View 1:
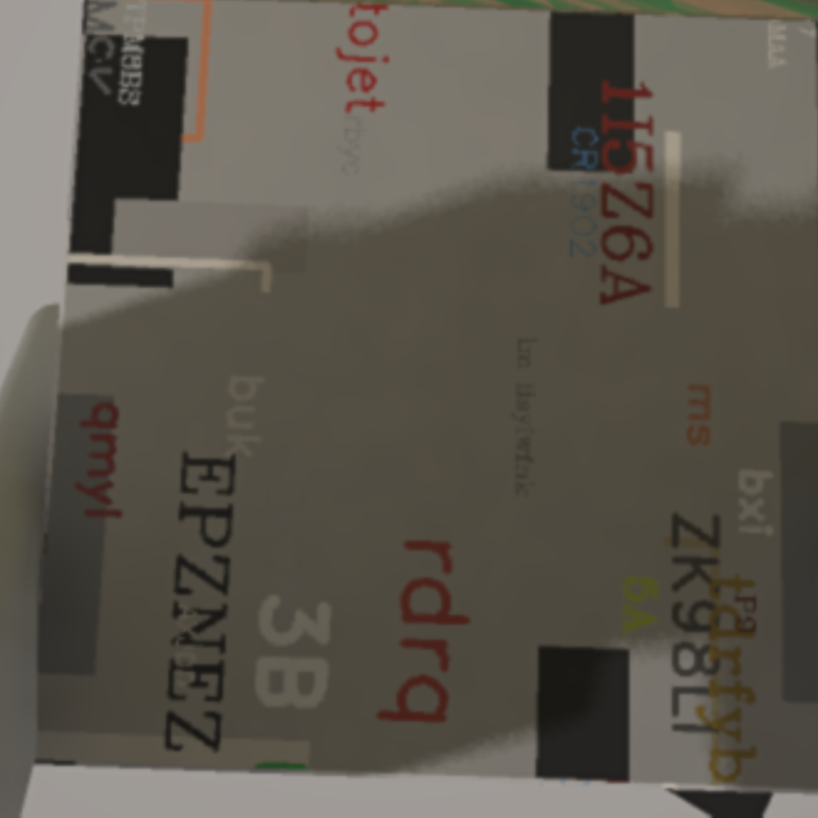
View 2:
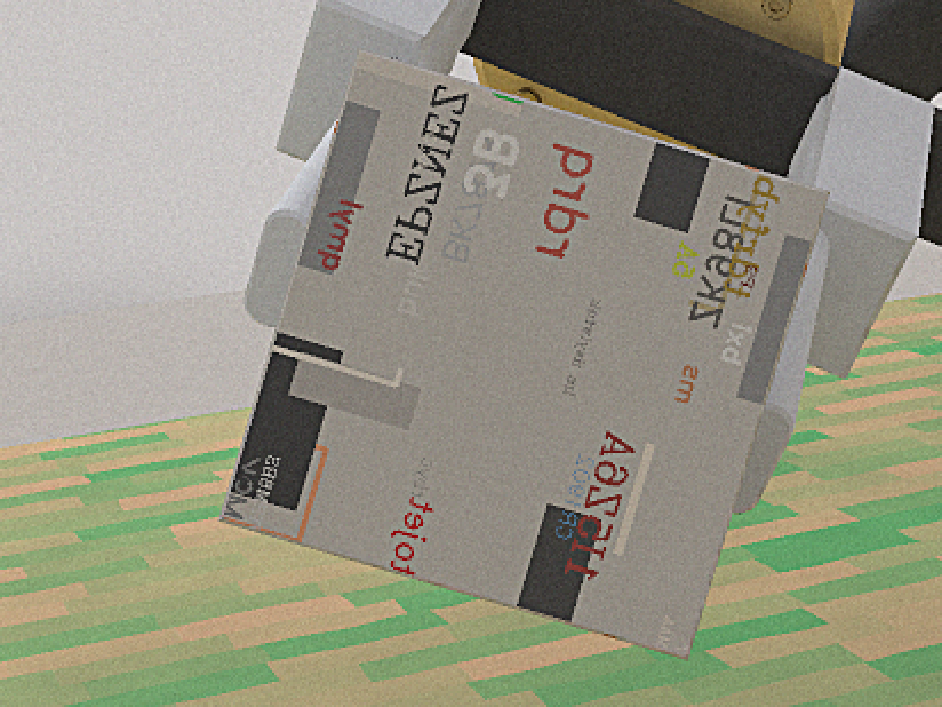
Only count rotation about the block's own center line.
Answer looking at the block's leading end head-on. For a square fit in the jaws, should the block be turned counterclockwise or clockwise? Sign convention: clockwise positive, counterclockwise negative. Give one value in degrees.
5
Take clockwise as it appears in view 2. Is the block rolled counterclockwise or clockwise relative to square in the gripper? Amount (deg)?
counterclockwise, 5°
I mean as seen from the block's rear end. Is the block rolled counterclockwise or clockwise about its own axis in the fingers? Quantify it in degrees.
clockwise, 5°
